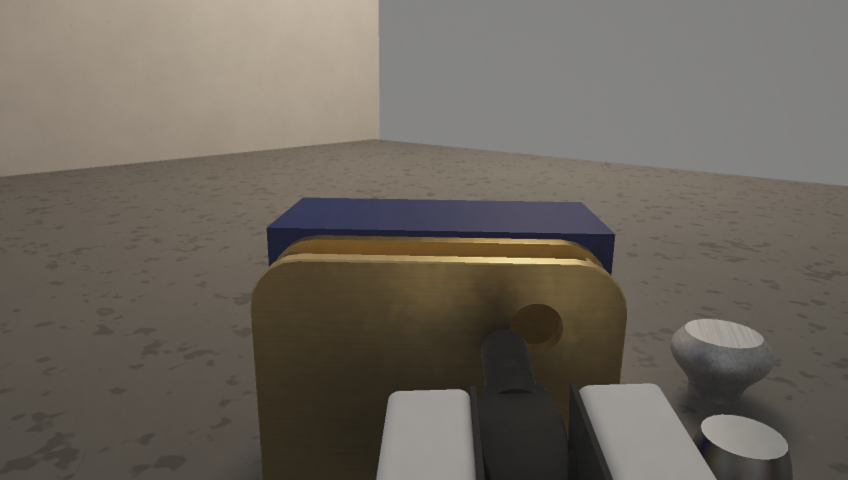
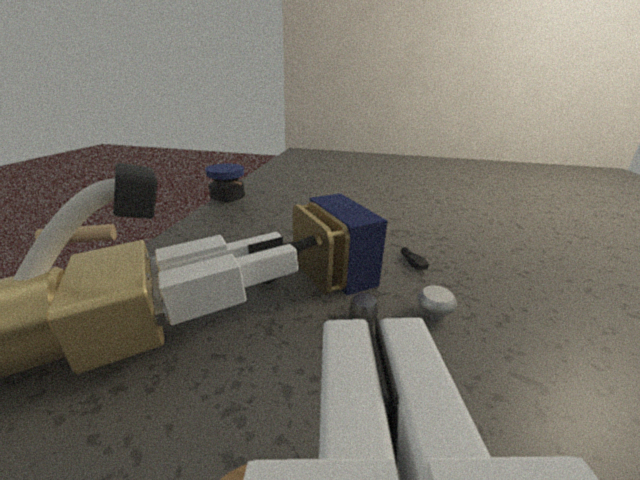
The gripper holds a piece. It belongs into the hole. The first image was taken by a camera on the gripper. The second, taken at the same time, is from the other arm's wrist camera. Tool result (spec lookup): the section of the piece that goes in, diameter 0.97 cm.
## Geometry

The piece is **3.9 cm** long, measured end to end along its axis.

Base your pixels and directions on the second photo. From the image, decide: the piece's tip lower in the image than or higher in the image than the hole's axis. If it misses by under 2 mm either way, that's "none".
none

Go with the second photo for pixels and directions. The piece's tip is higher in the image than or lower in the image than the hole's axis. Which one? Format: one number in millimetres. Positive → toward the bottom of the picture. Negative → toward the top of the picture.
0.2

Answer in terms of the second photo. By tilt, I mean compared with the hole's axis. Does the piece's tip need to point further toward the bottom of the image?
Yes

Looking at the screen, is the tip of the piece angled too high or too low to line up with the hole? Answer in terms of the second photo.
Too high

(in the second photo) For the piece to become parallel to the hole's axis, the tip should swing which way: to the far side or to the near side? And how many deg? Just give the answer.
Far side, 4 degrees

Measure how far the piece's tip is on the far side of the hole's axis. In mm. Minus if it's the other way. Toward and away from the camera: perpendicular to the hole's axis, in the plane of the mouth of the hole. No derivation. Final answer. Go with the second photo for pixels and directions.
7.8

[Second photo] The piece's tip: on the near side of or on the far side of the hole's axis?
Far side
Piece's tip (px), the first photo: (504, 348)
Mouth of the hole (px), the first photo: (536, 328)
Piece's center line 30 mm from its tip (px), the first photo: (522, 458)
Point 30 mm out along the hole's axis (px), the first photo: (562, 403)
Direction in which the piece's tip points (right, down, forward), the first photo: [0.02, -0.44, 0.90]
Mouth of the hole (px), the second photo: (319, 239)
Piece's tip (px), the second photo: (313, 240)
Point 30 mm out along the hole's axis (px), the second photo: (286, 245)
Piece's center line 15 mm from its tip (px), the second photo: (299, 246)
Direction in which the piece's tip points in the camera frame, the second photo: [0.87, -0.36, 0.34]
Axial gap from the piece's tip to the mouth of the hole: 1.6 mm
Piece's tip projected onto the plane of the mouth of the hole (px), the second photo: (315, 239)
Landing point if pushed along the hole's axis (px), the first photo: (503, 345)

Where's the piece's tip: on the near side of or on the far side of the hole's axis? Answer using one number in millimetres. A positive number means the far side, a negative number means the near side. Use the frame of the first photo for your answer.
1.8
